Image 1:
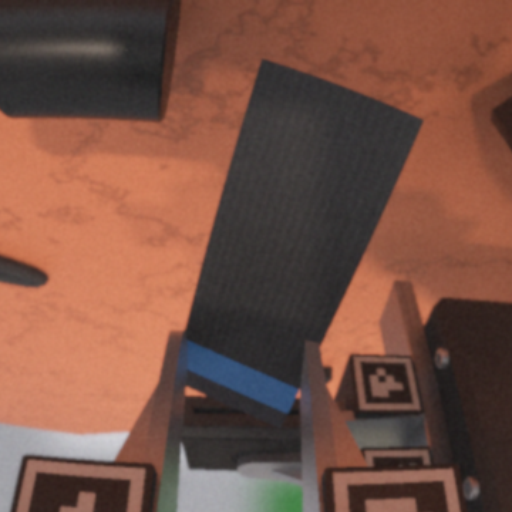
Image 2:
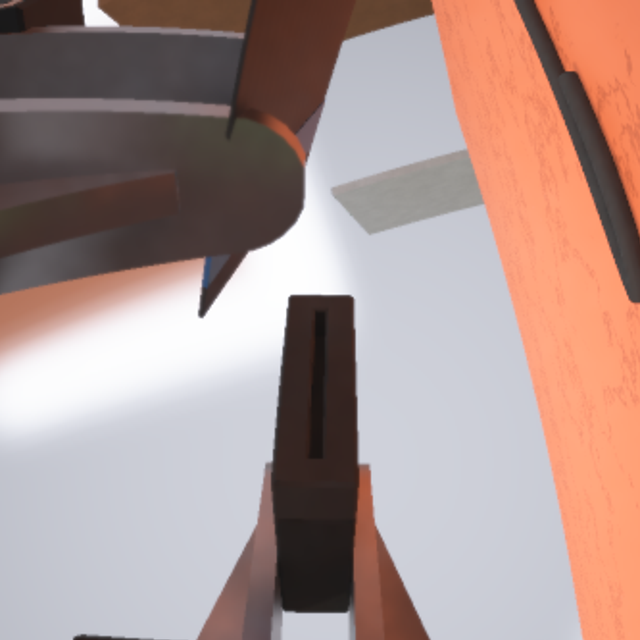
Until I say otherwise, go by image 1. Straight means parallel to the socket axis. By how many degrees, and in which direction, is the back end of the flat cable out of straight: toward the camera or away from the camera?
12.8°, away from the camera
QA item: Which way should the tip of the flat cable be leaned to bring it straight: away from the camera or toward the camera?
The tip should be leaned 12.8° away from the camera.
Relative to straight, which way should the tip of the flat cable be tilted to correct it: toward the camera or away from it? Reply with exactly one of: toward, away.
away
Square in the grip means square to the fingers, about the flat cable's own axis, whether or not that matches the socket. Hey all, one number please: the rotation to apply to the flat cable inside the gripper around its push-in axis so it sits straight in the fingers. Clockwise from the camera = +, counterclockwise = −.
-17.4°
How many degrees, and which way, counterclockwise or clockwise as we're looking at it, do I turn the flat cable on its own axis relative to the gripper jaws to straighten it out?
17.4 degrees counterclockwise
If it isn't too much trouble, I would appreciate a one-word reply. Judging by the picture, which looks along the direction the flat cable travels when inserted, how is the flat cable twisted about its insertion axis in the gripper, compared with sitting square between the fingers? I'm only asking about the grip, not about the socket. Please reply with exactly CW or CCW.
CW
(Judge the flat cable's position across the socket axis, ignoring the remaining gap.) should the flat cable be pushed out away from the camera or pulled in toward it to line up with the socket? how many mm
pushed out away from the camera, 5.8 mm
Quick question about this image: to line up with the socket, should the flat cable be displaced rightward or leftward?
It should be displaced rightward.
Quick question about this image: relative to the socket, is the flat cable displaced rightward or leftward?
It's displaced leftward.
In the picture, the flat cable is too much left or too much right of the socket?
Too much left
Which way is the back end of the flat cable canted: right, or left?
It's canted right.
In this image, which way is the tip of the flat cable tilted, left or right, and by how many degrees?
Left, 15.5 degrees
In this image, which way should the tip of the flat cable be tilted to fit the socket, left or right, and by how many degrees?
Right, 15.5 degrees
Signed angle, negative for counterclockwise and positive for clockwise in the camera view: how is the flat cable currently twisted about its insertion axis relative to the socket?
19.1°
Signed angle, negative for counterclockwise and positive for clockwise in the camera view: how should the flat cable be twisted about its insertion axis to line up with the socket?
-19.1°
